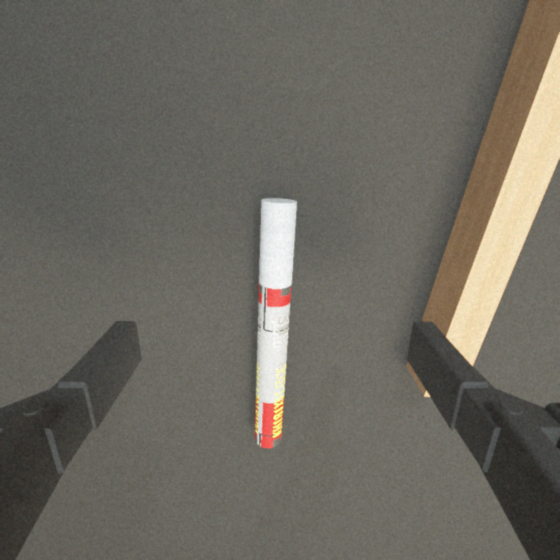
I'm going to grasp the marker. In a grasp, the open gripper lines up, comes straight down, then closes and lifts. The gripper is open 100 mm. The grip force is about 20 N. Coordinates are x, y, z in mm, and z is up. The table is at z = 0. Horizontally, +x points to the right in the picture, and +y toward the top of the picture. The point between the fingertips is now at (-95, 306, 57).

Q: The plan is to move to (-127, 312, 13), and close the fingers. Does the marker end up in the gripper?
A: No.
